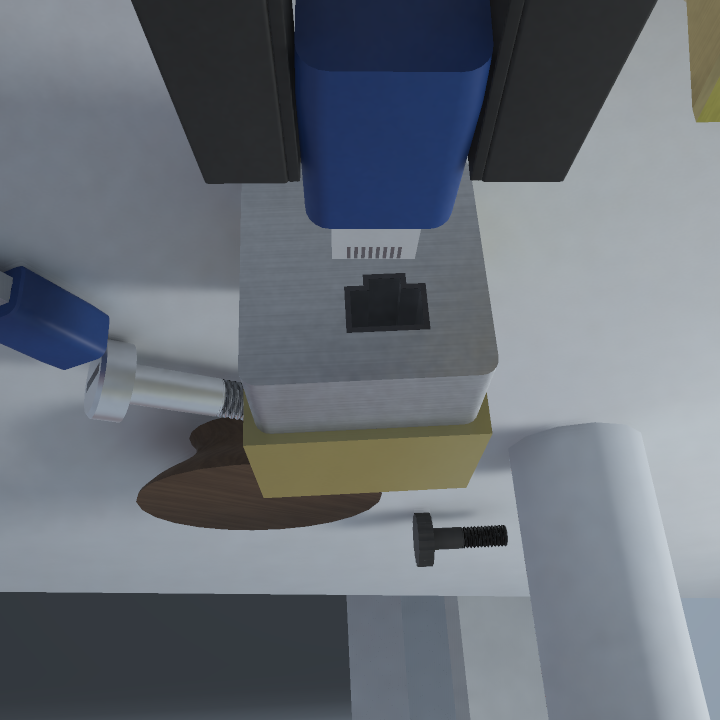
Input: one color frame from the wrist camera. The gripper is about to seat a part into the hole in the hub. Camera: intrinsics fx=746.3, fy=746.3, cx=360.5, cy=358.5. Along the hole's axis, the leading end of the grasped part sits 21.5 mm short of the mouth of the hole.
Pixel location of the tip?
(372, 238)
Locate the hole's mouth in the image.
(386, 307)
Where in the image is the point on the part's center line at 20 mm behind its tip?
(380, 157)
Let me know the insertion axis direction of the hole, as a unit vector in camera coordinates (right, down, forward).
[-0.01, 0.44, 0.90]
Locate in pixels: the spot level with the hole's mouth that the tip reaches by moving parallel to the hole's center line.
(369, 313)
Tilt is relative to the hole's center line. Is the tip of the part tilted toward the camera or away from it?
away
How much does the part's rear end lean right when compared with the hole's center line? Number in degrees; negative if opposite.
1
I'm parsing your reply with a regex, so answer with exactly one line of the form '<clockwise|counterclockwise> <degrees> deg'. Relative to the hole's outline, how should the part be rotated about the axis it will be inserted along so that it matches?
counterclockwise 2 deg
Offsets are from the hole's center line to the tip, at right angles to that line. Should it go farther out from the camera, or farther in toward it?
Farther out from the camera, 1.3 mm.
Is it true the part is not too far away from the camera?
Yes
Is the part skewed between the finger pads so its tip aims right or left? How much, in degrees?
1° left
